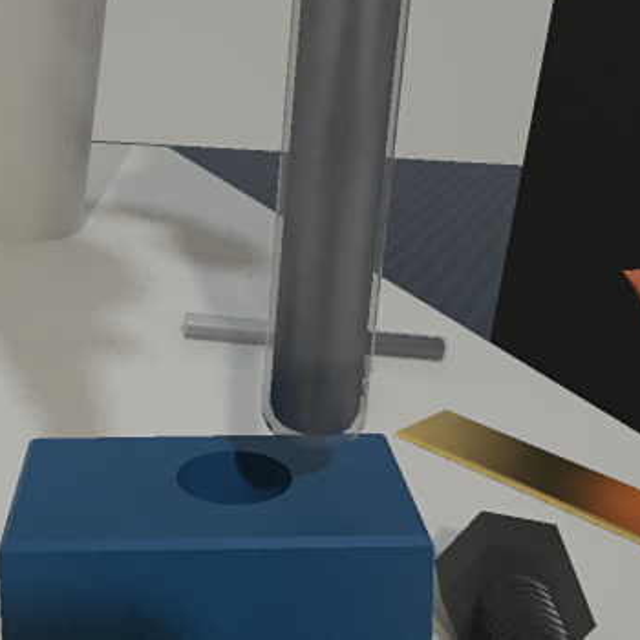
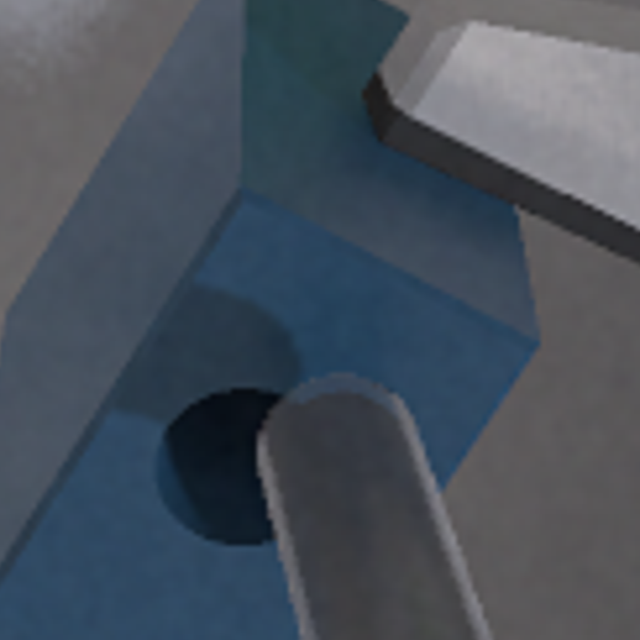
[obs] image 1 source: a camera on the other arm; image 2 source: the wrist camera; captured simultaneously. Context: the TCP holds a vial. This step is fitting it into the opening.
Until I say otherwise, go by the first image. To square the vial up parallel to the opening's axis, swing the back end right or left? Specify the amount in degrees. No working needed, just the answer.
left, 4°
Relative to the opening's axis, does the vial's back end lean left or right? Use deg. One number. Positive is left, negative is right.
-4
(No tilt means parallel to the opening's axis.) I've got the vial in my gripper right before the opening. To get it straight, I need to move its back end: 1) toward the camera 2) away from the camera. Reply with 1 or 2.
2
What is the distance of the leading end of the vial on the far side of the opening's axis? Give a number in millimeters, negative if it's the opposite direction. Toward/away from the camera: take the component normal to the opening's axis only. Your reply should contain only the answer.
-1.4
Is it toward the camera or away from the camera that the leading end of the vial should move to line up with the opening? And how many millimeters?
away, 1.4 mm
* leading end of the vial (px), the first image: [312, 423]
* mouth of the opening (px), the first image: [234, 476]
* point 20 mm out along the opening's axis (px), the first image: [232, 244]
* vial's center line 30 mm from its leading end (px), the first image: [345, 59]
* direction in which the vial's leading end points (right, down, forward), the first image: [-0.05, 0.96, 0.27]
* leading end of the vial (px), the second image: [335, 440]
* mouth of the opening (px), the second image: [244, 468]
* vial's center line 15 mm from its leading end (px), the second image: [377, 582]
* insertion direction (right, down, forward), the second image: [-0.10, -0.34, 0.94]
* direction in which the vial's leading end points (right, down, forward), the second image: [-0.22, -0.33, 0.92]
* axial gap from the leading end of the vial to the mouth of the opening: 5.4 mm
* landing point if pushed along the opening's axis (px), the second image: [333, 393]
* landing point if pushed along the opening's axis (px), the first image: [312, 486]
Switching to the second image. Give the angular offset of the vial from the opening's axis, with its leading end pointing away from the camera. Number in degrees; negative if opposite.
0
